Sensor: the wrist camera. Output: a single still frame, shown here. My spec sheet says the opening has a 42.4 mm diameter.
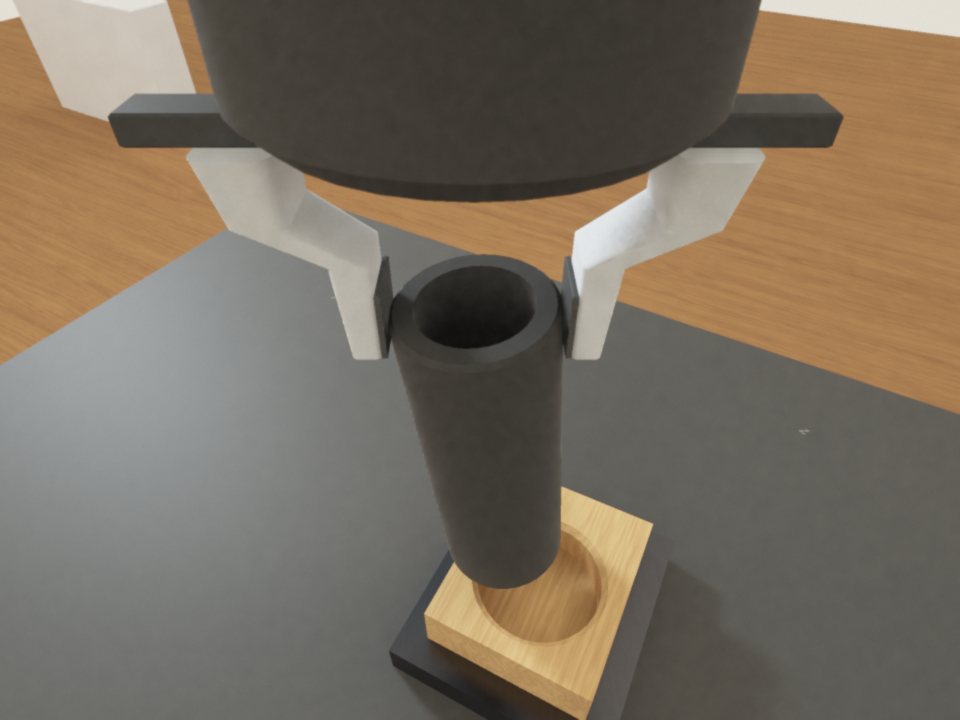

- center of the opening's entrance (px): (539, 576)
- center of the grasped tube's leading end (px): (503, 533)
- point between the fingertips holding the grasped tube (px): (476, 336)
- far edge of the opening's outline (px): (543, 522)
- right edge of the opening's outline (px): (602, 584)
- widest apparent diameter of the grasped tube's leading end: 113 px
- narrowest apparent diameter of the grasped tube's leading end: 104 px
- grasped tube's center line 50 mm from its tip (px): (492, 448)
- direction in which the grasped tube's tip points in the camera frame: [0.09, 0.69, 0.72]
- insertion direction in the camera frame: [0.00, 0.72, 0.69]
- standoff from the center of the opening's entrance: 7.9 mm
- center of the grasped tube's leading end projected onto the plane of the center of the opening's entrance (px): (503, 545)
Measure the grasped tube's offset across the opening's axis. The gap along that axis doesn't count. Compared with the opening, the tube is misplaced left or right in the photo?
Left
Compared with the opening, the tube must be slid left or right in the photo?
Right
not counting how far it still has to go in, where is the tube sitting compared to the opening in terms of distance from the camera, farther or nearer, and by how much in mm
farther, 10.0 mm
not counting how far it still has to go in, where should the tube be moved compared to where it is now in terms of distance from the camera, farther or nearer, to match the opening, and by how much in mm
nearer, 10.0 mm
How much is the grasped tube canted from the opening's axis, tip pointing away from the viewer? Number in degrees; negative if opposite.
3
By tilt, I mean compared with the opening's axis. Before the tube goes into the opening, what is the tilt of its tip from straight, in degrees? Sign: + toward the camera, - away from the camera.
-3°
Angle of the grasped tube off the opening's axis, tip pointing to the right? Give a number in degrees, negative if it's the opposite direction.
5
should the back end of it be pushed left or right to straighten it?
right
